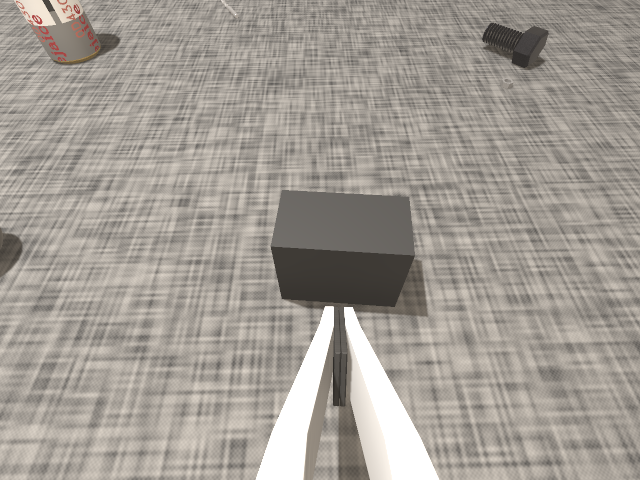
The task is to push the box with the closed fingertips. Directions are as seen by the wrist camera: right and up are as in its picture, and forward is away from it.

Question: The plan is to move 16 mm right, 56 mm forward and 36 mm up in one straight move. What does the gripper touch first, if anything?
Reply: The box

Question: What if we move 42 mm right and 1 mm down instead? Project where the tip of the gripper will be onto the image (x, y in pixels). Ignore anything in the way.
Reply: [428, 331]

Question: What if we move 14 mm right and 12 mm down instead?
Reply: [367, 355]
